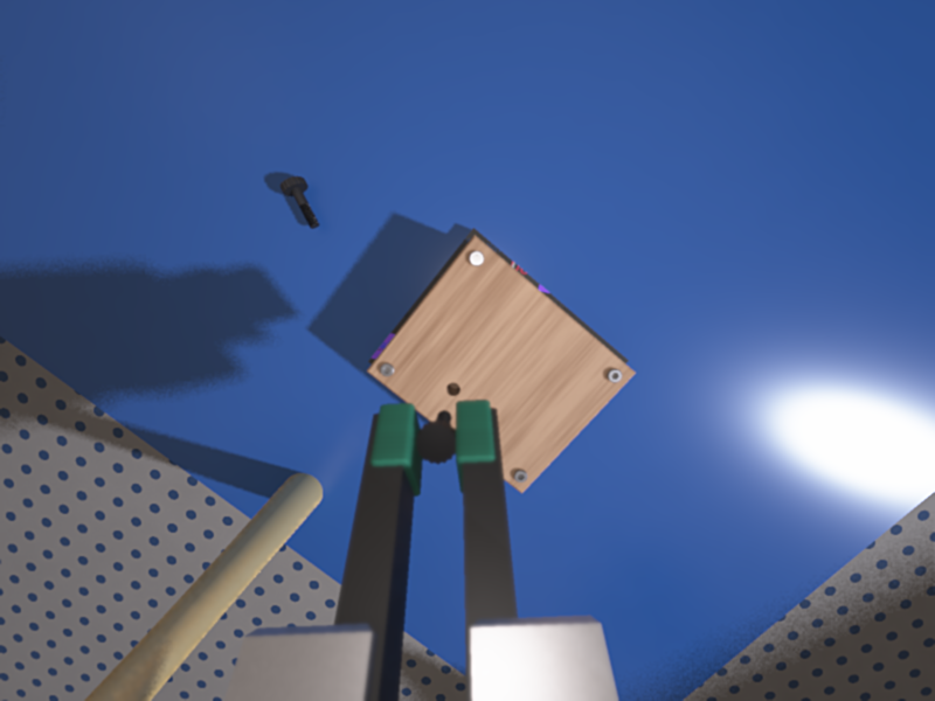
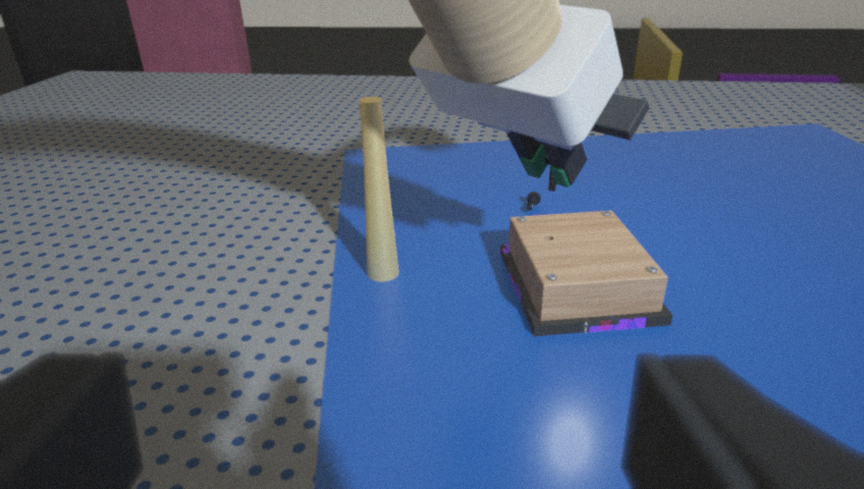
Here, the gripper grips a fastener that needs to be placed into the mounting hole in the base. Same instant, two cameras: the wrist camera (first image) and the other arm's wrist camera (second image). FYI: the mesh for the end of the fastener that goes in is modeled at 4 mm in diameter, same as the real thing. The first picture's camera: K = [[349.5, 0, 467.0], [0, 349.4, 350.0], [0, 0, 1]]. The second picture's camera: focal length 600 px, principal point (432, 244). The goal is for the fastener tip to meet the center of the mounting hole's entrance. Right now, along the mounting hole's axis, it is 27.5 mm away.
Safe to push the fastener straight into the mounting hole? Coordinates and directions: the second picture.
Yes. It's lined up and straight, so push it straight in.
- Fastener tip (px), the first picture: (444, 416)
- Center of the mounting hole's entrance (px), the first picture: (453, 389)
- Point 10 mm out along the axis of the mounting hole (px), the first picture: (451, 397)
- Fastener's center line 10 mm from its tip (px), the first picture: (440, 431)
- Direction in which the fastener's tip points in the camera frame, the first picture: [0.03, -0.16, 0.99]
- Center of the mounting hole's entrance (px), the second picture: (548, 237)
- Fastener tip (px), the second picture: (551, 189)
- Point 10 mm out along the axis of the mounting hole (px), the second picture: (550, 221)
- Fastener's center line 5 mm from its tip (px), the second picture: (552, 180)
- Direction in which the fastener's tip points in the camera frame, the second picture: [0.02, 0.87, 0.48]
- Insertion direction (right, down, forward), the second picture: [0.02, 0.87, 0.49]
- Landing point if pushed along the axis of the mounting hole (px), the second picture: (548, 237)
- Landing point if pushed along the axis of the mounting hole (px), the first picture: (452, 389)
